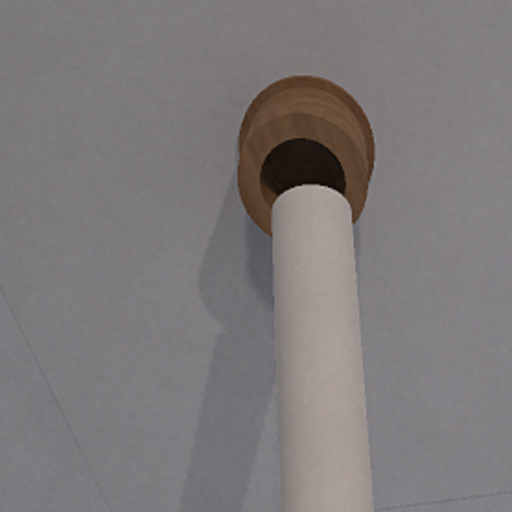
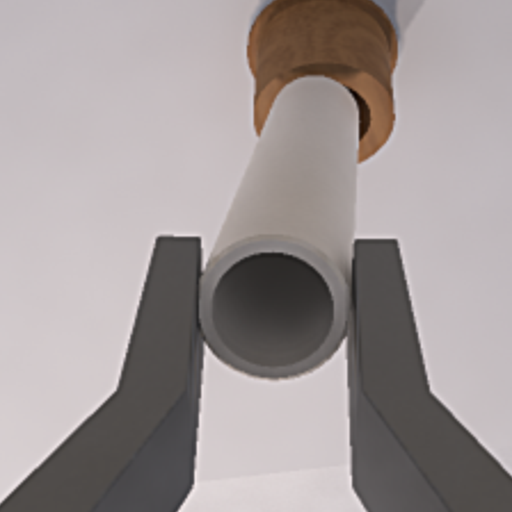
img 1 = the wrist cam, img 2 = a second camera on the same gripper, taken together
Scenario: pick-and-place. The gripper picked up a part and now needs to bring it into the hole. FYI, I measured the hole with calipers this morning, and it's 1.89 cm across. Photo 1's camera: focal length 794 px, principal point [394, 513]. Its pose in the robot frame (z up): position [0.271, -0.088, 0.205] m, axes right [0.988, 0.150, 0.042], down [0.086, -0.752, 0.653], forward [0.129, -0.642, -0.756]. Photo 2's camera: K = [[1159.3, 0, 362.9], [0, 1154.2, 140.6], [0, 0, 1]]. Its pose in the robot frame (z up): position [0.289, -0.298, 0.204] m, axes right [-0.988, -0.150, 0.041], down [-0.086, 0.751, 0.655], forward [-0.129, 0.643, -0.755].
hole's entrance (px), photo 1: [303, 183]
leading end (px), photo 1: [311, 214]
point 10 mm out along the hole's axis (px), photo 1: [300, 199]
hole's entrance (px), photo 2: [324, 118]
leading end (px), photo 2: [315, 119]
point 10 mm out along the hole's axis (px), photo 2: [325, 151]
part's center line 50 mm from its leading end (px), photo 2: [300, 186]
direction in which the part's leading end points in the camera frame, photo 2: [0.01, -0.23, 0.97]
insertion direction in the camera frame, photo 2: [-0.04, -0.65, 0.75]
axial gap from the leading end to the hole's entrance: 6 mm
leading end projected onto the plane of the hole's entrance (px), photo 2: [314, 101]
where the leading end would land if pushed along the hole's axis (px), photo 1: [312, 205]

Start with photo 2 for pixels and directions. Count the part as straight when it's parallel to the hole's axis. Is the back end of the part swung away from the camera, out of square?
No

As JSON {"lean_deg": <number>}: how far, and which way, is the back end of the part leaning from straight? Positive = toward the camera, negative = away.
{"lean_deg": 27.9}

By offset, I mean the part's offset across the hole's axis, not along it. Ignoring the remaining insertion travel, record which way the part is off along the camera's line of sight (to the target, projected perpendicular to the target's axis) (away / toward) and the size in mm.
Toward, 5 mm

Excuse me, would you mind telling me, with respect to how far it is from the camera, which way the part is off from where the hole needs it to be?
Too near the camera

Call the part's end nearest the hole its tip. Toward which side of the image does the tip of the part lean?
Right

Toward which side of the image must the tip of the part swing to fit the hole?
Left
